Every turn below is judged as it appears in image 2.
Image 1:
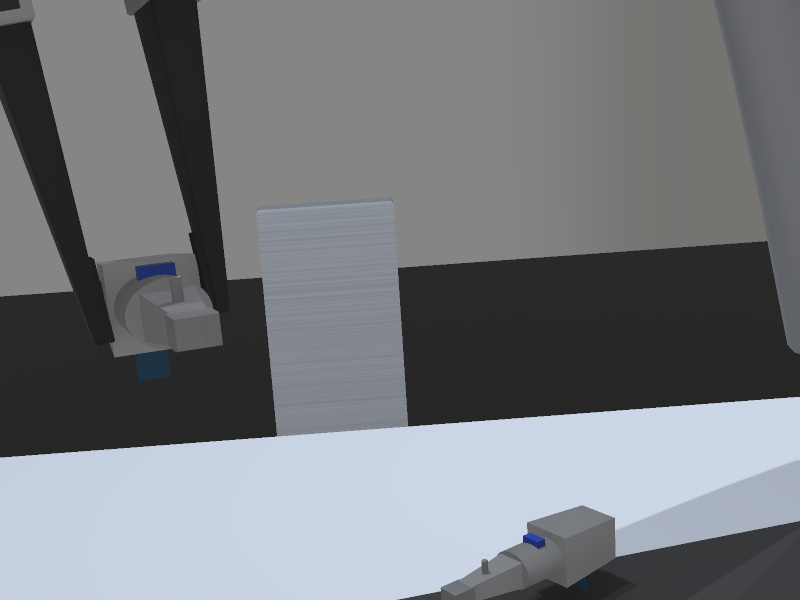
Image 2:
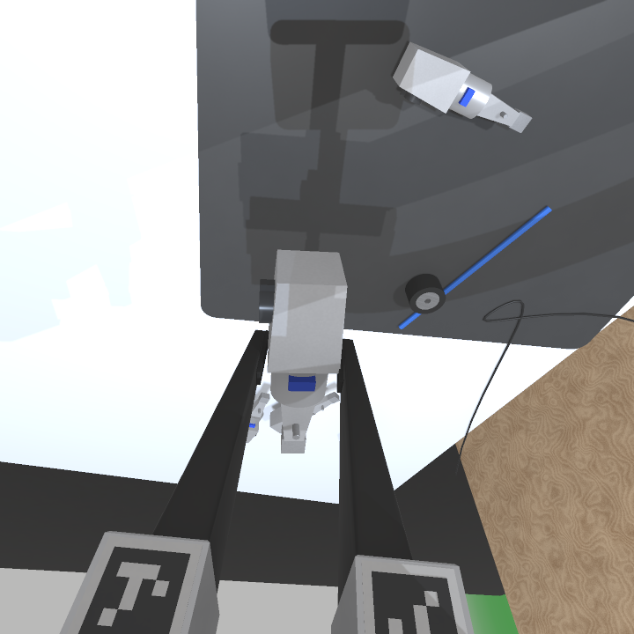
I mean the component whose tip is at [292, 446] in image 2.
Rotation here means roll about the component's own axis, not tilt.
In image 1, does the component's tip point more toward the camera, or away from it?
toward
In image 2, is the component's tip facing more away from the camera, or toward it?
away
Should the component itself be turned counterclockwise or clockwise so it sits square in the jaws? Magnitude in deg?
clockwise, 6.6°
